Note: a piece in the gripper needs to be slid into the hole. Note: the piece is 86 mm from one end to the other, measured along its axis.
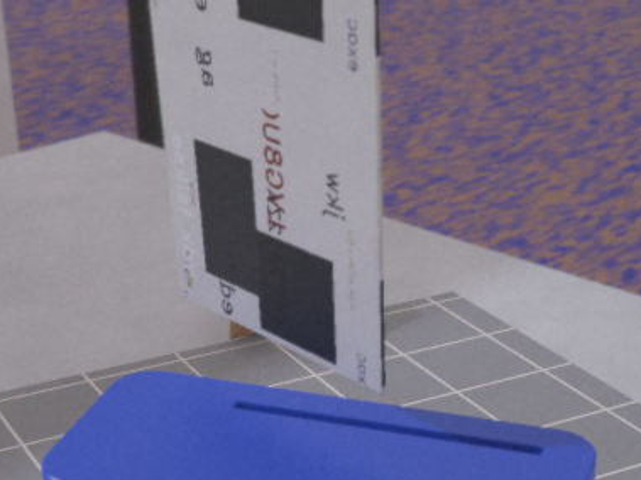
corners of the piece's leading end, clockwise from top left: x=185, y=297, x=188, y=296, x=379, y=390, x=375, y=392
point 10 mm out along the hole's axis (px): x=381, y=375
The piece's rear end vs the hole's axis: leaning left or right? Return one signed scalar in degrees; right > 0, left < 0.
0
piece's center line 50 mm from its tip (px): x=257, y=58
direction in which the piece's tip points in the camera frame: [0.06, 0.82, 0.57]
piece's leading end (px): x=276, y=341
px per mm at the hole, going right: 5.8
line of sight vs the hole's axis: 58°
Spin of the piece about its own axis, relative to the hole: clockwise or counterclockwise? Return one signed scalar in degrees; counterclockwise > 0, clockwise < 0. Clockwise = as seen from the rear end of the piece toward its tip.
-28
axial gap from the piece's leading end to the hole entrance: 10.3 mm
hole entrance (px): x=382, y=426
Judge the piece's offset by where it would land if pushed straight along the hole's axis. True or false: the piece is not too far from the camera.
False
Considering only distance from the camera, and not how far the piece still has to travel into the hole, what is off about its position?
It is too far from the camera
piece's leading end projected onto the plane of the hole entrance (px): x=279, y=392
